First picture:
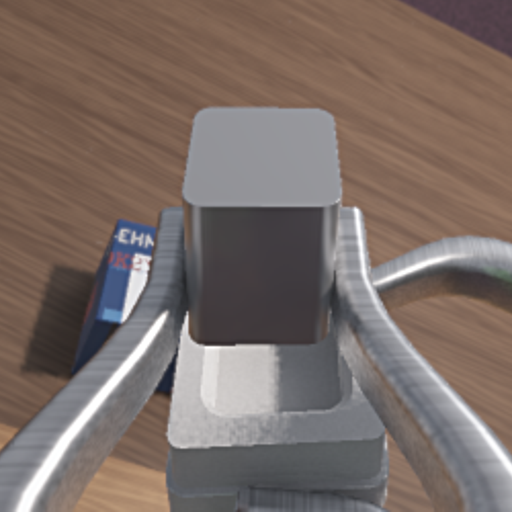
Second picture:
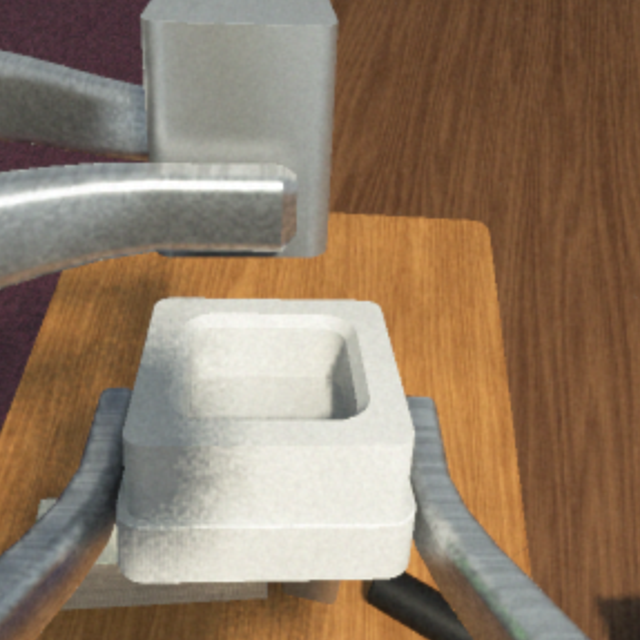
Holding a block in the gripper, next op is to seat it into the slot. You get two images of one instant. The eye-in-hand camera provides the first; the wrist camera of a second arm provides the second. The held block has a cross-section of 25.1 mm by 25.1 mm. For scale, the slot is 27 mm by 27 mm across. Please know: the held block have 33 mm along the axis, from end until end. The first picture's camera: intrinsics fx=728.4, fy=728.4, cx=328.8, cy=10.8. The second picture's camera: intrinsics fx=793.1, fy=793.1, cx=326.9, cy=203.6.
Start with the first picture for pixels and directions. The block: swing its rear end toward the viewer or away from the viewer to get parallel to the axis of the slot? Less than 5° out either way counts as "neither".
neither
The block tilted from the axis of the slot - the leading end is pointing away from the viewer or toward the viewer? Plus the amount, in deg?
away, 1.1°
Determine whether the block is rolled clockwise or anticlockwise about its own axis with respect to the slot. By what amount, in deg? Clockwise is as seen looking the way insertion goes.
anticlockwise, 0.2°
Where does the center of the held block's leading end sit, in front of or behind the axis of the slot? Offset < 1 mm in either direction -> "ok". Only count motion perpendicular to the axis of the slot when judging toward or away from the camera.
in front
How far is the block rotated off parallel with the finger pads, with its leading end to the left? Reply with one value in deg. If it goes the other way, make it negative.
0.0
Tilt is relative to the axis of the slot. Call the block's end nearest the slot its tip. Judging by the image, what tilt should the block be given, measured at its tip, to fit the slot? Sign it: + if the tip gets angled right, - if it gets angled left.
2.4°
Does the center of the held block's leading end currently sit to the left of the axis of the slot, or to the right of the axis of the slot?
left
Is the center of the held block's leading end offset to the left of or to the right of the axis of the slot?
left
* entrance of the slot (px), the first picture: (277, 346)
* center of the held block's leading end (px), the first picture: (260, 286)
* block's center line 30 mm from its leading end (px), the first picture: (263, 166)
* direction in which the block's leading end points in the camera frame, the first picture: [-0.06, 0.87, 0.49]
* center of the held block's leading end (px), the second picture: (242, 219)
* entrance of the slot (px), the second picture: (270, 361)
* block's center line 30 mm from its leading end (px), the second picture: (241, 25)
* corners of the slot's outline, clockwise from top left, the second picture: (193, 318), (344, 320), (361, 413), (178, 412)
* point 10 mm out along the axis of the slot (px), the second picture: (272, 308)
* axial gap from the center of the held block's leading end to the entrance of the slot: 24.0 mm
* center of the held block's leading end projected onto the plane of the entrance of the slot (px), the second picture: (239, 351)
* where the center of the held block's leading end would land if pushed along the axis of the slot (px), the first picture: (263, 368)
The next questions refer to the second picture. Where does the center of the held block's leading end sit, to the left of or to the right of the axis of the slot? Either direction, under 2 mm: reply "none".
left
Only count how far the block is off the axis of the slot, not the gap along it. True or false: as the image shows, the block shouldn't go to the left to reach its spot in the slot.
True
